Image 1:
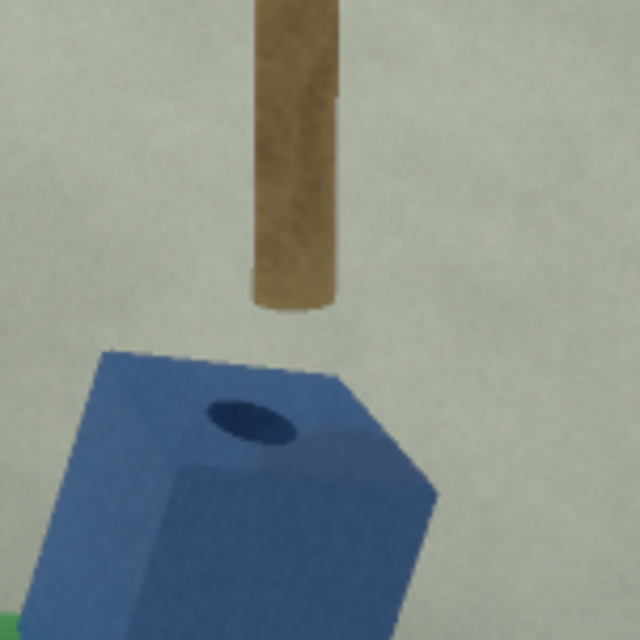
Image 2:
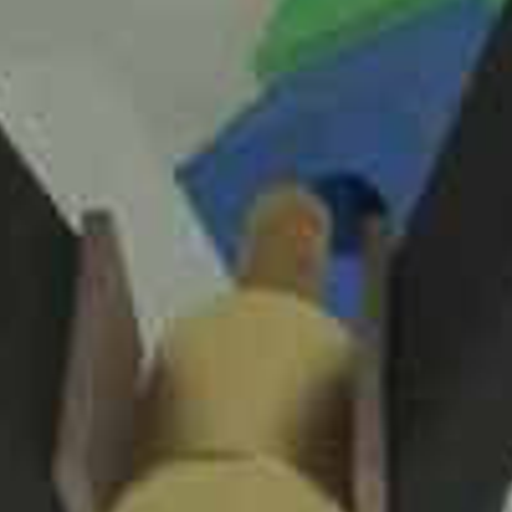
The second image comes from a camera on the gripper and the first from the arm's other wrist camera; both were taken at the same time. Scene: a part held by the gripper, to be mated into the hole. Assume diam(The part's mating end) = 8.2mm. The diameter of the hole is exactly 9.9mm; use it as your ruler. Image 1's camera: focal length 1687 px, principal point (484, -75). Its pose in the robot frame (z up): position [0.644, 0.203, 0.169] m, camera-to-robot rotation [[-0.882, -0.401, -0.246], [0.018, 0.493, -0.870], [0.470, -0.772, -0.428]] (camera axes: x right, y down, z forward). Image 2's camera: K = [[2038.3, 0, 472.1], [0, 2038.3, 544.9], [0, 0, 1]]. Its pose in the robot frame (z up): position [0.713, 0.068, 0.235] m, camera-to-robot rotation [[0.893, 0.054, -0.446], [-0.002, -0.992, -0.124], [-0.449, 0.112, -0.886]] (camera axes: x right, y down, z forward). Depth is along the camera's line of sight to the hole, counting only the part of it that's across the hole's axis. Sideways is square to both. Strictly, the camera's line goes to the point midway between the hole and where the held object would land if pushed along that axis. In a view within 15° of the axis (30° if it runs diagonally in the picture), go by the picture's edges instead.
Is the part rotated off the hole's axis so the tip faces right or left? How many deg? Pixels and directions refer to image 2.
13 degrees left
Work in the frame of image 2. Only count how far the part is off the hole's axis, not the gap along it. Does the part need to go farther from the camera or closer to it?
Farther from the camera, by 4 mm.
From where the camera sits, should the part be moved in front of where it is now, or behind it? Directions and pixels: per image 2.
behind
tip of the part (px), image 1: (294, 299)
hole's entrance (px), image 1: (252, 422)
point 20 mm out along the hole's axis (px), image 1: (309, 241)
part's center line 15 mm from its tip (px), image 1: (295, 151)
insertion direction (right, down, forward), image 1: [-0.30, 0.95, 0.07]
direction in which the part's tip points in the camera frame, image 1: [-0.02, 1.00, 0.06]
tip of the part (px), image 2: (290, 224)
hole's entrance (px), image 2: (346, 215)
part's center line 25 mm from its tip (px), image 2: (268, 341)
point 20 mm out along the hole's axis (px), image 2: (278, 291)
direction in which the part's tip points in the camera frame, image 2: [0.00, -0.55, 0.84]
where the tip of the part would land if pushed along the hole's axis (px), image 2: (342, 169)
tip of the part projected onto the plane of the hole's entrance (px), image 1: (249, 442)
